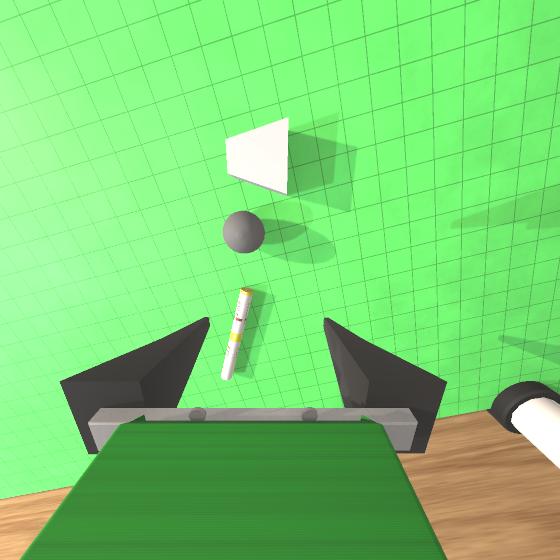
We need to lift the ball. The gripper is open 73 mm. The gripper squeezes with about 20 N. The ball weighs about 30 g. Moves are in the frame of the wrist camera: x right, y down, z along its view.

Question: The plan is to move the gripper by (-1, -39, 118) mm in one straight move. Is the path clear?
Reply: Yes.

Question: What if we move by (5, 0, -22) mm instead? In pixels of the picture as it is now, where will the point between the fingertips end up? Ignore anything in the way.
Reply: (273, 329)

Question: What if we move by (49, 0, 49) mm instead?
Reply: (326, 310)

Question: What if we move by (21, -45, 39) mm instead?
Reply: (294, 257)

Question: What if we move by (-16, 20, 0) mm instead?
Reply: (241, 352)
